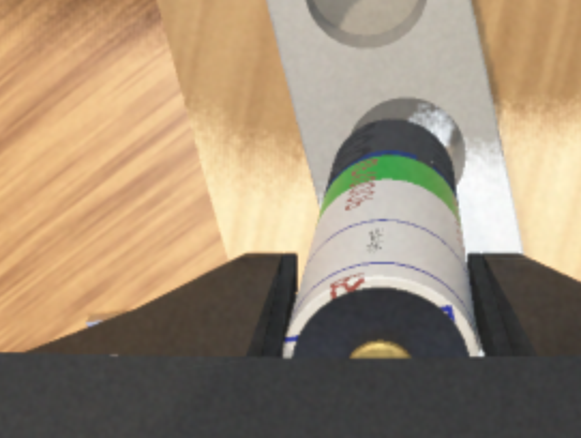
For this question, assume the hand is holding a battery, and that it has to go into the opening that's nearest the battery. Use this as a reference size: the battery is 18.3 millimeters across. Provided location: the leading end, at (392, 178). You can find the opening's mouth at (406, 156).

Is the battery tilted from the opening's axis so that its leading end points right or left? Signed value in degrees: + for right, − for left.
+3
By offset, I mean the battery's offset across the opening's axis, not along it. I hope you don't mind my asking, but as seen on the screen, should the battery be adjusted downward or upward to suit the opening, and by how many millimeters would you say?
Downward, 2.3 mm
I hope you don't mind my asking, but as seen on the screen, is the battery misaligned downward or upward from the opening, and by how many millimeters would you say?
Upward, 2.3 mm
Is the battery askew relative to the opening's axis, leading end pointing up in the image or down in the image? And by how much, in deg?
1 degree up
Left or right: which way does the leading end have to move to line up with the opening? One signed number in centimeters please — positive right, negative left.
+0.29
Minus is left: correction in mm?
2.9 mm
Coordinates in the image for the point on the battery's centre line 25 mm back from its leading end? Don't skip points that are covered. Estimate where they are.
(389, 231)
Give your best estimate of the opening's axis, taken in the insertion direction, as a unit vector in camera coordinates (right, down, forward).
[0.00, -0.28, 0.96]
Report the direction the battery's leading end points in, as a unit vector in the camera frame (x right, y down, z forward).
[0.04, -0.30, 0.95]
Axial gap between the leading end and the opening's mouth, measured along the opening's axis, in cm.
Hard to tell from nearly end-on: probably 1.90 to 3.80 cm. A side view would settle it.
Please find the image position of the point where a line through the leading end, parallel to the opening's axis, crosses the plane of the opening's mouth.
(388, 143)
